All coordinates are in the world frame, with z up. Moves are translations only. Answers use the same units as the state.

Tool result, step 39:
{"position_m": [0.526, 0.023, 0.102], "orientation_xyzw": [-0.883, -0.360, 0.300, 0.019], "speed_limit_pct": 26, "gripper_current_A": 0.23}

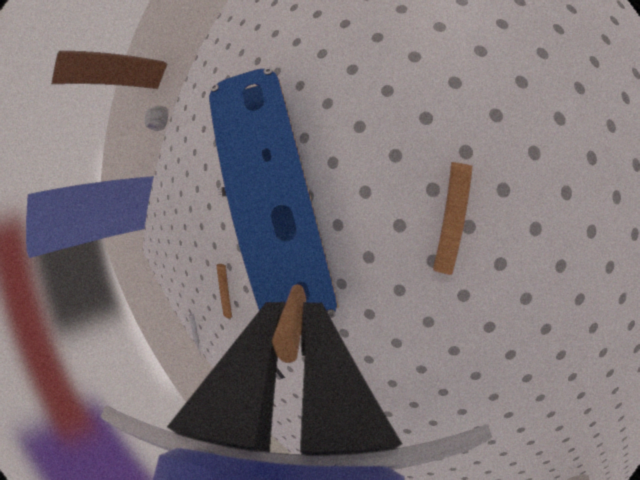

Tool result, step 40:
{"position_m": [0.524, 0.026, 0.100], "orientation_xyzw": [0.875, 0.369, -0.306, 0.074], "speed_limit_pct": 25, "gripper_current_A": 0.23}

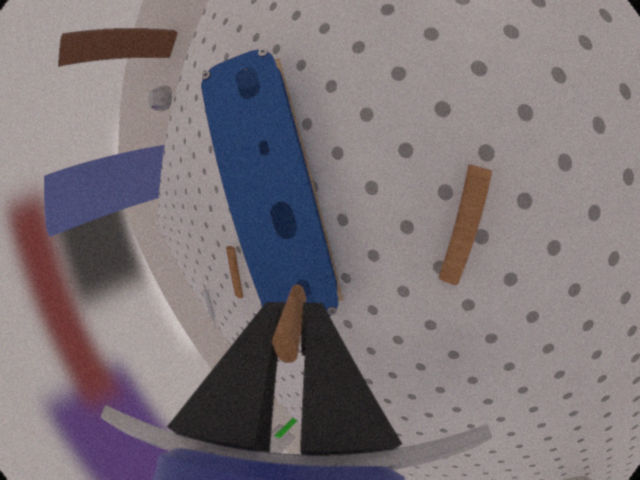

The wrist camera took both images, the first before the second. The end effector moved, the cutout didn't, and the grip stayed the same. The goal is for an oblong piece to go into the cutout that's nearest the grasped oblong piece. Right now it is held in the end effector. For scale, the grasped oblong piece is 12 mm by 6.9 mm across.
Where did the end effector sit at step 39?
[0.526, 0.023, 0.102]
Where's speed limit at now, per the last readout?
25%
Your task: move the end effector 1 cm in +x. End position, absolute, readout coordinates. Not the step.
[0.534, 0.026, 0.100]
